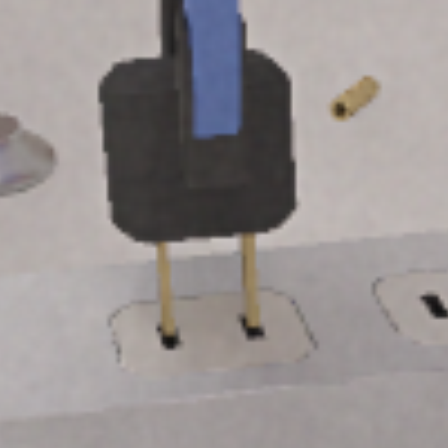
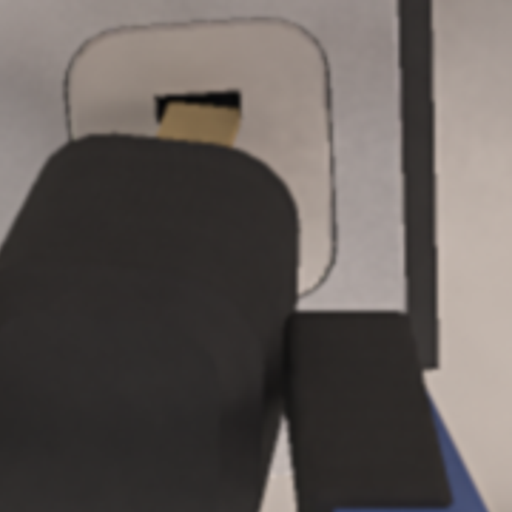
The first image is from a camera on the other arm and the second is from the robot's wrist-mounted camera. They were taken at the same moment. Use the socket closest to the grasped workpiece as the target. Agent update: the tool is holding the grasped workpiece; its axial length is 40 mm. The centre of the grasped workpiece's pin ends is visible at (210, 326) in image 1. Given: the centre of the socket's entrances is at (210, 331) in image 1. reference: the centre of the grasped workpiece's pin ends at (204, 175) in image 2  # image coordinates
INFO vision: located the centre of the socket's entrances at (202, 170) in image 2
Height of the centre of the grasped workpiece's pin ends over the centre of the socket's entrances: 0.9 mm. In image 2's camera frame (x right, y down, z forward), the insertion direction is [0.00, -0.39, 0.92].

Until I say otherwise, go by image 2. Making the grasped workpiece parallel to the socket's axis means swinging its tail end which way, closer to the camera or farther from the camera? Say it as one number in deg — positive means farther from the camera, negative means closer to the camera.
-1

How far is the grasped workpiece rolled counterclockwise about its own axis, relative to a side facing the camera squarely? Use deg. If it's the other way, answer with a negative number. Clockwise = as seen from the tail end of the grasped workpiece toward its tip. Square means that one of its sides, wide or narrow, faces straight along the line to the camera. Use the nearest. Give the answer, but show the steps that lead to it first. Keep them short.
Across its tip, its midline runs from (170, 171) to (239, 178)
Square to the camera, that would run from (171, 162) to (238, 187)
So it's rolled about 17° counterclockwise
Answer: 17

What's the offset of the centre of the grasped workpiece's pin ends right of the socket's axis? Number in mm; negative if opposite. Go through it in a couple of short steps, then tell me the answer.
Tip at (204, 175), socket at (202, 170)
Gap along the axis ≈ 0.9 mm
Pushed straight in, it lands at (204, 170)
Its miss has a component of 1.7 px right
Scale that way ≈ 11.16 px/mm
Offset = 1.7 / 11.16 = 0.2 mm
Answer: 0.2

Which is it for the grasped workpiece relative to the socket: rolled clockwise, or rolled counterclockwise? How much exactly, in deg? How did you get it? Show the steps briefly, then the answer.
Across its tip, its midline runs from (170, 171) to (239, 178)
Matched to the socket, that would run from (170, 173) to (239, 176)
So it's rolled about 4° clockwise
Answer: 4 degrees clockwise
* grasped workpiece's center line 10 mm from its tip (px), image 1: (205, 262)
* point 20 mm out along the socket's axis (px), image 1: (207, 210)
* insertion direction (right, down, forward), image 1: [0.03, 0.89, 0.46]
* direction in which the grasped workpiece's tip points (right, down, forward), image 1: [0.08, 0.96, 0.26]
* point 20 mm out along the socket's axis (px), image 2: (211, 287)
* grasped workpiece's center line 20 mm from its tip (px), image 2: (160, 296)
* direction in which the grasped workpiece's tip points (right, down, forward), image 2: [0.21, -0.41, 0.89]
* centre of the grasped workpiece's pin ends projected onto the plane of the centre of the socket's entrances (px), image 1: (210, 331)

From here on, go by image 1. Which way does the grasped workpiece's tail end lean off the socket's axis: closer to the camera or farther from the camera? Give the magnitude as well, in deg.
12 degrees farther

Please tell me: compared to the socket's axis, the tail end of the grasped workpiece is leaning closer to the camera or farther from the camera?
farther
